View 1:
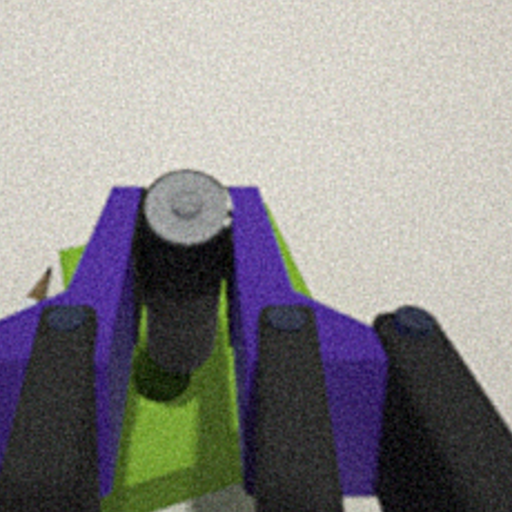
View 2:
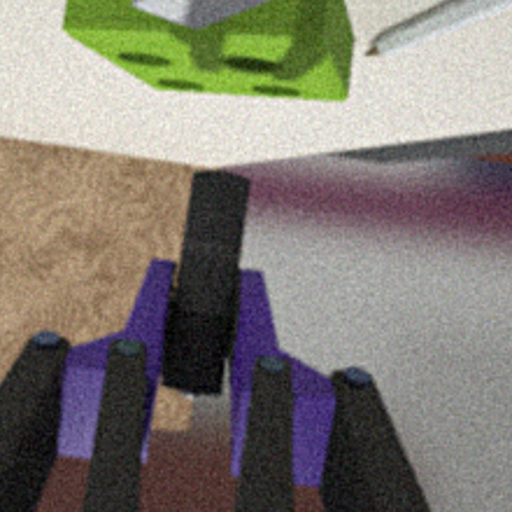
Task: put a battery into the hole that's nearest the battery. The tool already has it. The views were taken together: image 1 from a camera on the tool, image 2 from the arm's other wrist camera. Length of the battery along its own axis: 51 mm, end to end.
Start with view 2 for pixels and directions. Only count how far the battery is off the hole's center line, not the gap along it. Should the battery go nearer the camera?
No
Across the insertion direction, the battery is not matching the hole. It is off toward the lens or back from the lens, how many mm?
Toward the lens, 9.0 mm.
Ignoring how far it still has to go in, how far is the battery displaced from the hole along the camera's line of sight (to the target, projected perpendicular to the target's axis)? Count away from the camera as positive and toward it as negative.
-9.0 mm
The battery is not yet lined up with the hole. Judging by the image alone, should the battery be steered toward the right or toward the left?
Toward the right
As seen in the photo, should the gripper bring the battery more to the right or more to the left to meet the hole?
It should bring it more to the right.
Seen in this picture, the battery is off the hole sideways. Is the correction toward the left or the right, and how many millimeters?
Toward the right, 4.8 mm
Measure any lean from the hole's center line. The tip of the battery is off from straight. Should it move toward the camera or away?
toward
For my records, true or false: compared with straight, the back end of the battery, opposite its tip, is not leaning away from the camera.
True
